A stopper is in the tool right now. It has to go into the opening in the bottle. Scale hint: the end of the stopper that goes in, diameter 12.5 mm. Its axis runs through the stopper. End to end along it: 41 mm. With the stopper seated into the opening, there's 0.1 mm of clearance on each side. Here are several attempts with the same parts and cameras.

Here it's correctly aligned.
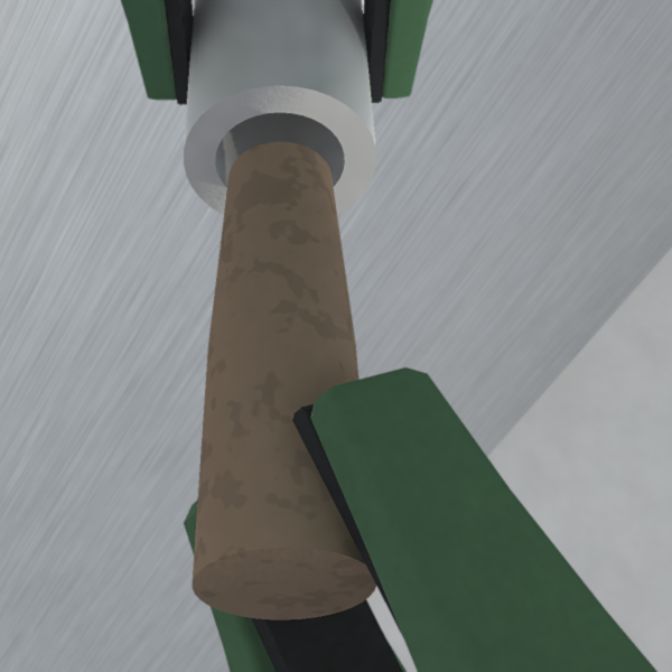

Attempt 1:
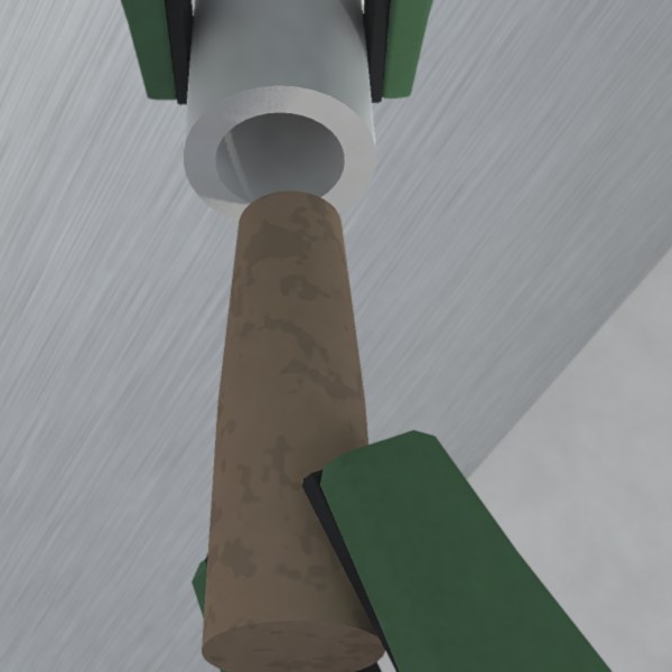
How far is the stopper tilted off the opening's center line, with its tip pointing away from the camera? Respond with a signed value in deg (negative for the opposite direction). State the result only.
-1
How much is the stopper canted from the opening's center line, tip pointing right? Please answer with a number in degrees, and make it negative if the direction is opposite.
0
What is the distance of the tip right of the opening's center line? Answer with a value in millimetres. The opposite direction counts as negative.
0.9
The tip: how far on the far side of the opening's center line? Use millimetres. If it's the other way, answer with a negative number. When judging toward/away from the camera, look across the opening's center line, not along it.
2.6
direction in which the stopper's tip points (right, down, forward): [-0.02, -0.81, 0.58]
